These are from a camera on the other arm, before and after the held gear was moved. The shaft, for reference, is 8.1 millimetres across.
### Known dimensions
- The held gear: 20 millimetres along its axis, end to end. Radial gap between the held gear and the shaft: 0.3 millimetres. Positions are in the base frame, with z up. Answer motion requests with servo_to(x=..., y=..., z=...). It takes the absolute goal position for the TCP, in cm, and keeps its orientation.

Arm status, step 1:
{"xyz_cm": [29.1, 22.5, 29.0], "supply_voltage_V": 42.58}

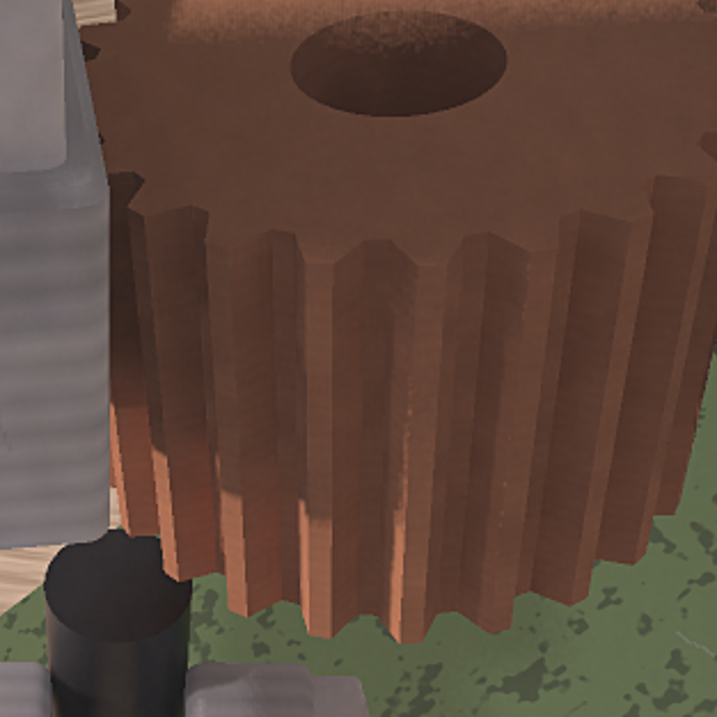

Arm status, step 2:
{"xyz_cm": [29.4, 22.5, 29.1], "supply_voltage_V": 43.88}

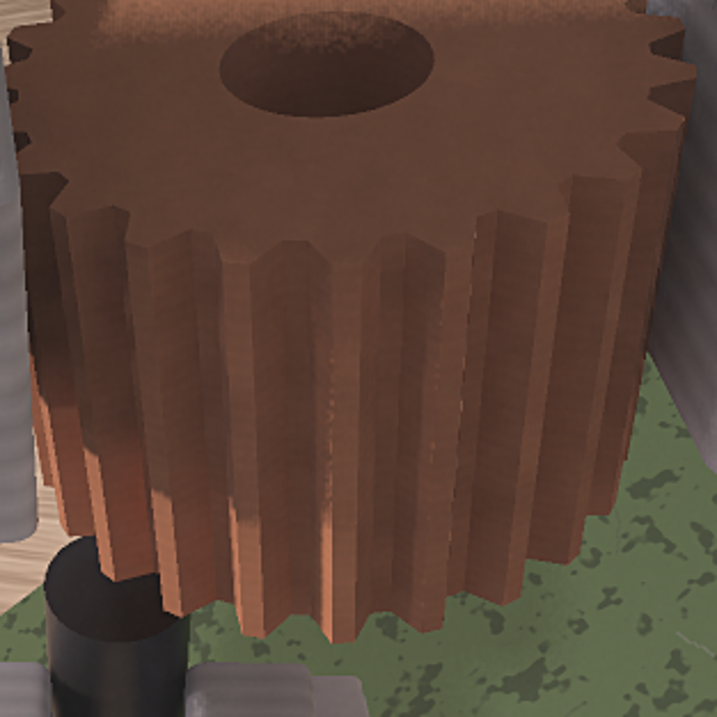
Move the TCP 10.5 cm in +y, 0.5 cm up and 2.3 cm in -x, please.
servo_to(x=27.1, y=33.0, z=29.6)
